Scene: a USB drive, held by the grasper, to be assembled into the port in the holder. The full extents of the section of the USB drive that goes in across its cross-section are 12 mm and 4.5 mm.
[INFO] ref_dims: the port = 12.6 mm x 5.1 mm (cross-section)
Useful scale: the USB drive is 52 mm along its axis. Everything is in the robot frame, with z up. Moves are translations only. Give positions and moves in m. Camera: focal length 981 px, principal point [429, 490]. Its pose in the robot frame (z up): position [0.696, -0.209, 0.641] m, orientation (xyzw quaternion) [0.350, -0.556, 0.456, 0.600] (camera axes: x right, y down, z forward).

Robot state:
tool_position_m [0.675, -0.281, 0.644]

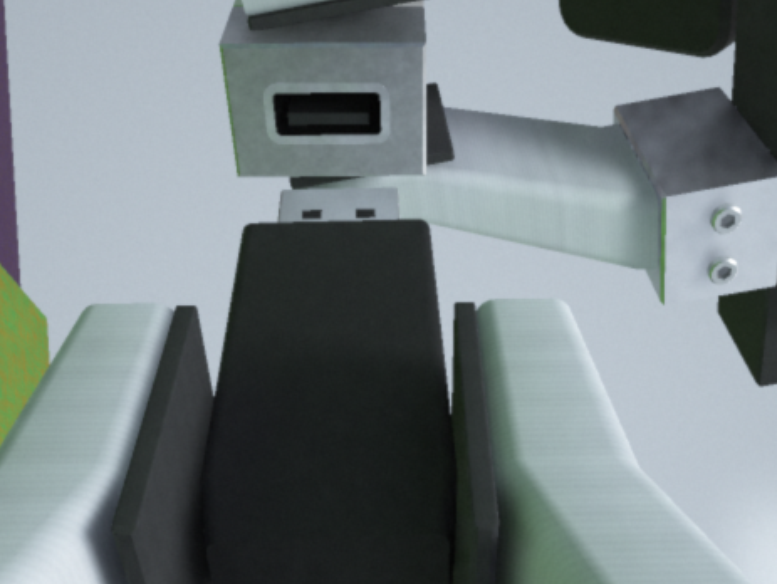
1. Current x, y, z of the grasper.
[0.675, -0.281, 0.644]

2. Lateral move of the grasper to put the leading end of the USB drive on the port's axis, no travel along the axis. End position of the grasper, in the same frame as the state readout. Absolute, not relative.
[0.676, -0.281, 0.642]

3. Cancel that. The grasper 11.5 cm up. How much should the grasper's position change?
[0.000, 0.000, 0.115]
